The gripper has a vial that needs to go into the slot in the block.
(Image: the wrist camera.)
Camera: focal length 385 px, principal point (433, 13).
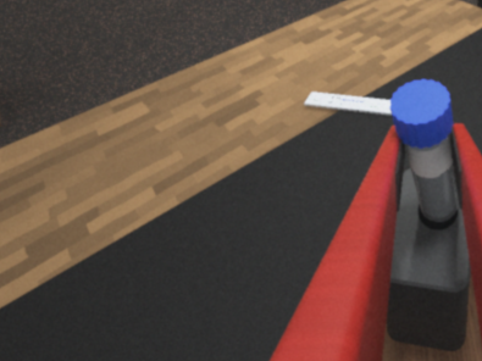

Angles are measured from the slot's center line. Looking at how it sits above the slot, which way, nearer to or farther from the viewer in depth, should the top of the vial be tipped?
Away from the viewer
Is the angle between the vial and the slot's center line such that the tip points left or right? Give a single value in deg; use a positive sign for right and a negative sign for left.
6
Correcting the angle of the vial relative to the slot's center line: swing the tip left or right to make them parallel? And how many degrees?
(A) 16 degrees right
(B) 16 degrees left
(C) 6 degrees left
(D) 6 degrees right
C
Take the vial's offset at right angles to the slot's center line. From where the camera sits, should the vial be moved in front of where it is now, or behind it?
in front
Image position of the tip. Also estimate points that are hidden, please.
(439, 203)
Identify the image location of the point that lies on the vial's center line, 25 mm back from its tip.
(433, 171)
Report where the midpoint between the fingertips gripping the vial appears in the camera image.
(427, 137)
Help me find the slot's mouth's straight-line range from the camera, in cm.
20.5 cm
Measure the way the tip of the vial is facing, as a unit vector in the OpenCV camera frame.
[0.12, 0.83, 0.54]
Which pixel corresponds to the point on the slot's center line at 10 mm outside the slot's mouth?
(437, 196)
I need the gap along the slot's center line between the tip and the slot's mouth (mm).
2
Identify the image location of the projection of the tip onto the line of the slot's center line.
(437, 207)
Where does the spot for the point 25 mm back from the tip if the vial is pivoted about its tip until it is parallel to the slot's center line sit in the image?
(439, 168)
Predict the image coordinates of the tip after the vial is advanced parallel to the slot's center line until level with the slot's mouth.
(439, 206)
